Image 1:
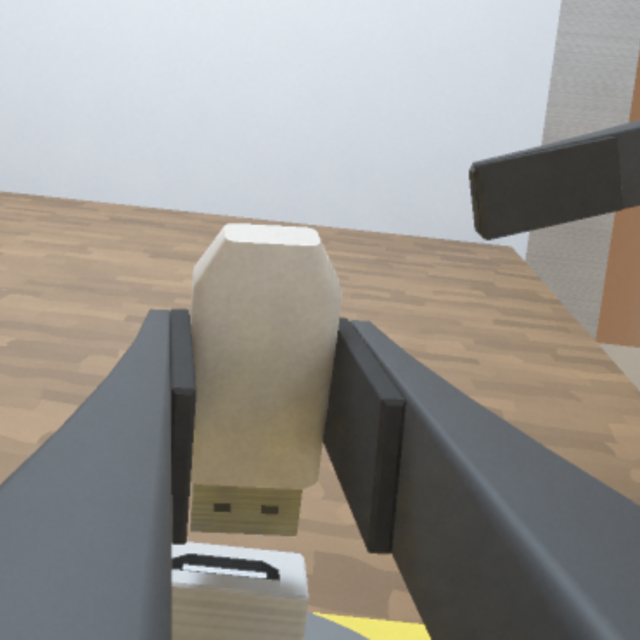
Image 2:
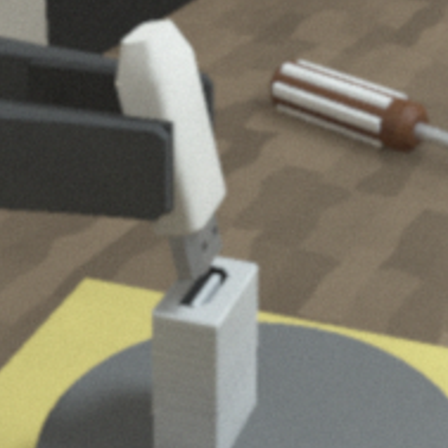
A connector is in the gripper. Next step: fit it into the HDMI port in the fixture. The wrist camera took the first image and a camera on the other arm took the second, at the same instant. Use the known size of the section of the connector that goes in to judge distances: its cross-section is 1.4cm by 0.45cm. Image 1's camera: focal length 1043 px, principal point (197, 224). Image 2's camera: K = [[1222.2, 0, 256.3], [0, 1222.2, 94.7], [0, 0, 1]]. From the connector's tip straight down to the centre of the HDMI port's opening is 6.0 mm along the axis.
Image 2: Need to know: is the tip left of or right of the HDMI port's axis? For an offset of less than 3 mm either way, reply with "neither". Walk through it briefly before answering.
Tip at (203, 261), HDMI port at (206, 286)
Gap along the axis ≈ 6.0 mm
Pushed straight in, it lands at (203, 291)
Its miss has a component of 3.0 px left
Scale that way ≈ 5.69 px/mm
Offset = 3.0 / 5.69 = 0.5 mm
Final answer: neither

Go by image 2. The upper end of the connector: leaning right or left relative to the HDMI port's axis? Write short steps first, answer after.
Tip at (203, 261)
30 mm back along its center line: (163, 99)
If it were straight, that would be at (202, 101)
The difference has a component of 39.2 px left
At about 6.07 px/mm, that's 39.2 / 6.07 = 6.5 mm
Its upper end leans asin(6.5 / 30) = 13° that way, so its tip points right
Final answer: left

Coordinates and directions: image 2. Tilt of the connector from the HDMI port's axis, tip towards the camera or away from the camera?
towards

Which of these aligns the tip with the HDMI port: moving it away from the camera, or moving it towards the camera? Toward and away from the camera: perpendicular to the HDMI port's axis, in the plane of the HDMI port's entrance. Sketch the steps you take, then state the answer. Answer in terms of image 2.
Image 2: tip at (203, 261), HDMI port at (206, 286)
Image 1: tip at (242, 524), HDMI port at (225, 565)
Let g be the gap along the axis, d the offset away from image 2's camera, and s the offset to the right in image 2
s ≈ -0.5 mm
In image 2 it looks 4.3 mm out along the axis: 0.86 g + 0.51 d = 4.3
In image 1 it looks 1.8 mm across the axis (right is positive): -0.92 d - 0.38 s = 1.8
Solving: g = 6.0 mm, d = -1.8 mm
Final answer: away
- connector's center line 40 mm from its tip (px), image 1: (270, 249)
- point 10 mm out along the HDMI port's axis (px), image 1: (232, 495)
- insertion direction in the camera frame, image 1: [-0.09, 0.98, 0.16]
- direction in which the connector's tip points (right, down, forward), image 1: [-0.07, 0.92, 0.38]
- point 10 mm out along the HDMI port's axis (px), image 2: (206, 236)
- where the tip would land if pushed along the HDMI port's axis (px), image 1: (238, 566)
